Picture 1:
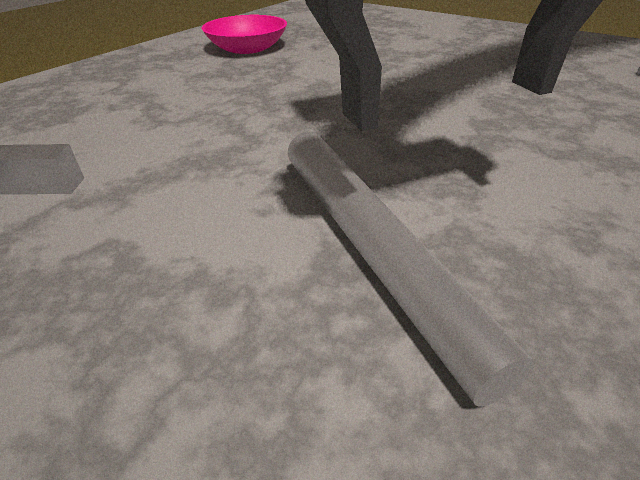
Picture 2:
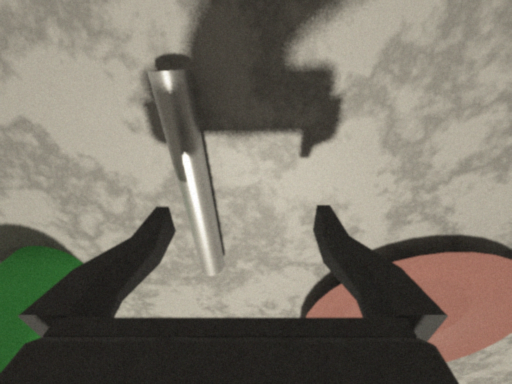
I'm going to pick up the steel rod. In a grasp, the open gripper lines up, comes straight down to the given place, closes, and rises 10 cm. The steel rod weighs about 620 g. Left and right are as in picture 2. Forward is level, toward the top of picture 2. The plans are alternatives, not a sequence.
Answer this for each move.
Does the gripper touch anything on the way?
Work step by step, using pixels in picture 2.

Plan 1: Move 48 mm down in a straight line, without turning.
Path of the gripper's tip: [243, 219] to [246, 179]
Height above the table: 62 mm to 14 mm
After 39 mm, a finger hits the steel rod at [186, 175].
Answer: Yes.

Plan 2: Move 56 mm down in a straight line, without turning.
Path of the gripper's tip: [243, 219] to [247, 174]
Height above the table: 62 mm to 6 mm
After 38 mm, a finger hits the steel rod at [186, 175].
Answer: Yes.
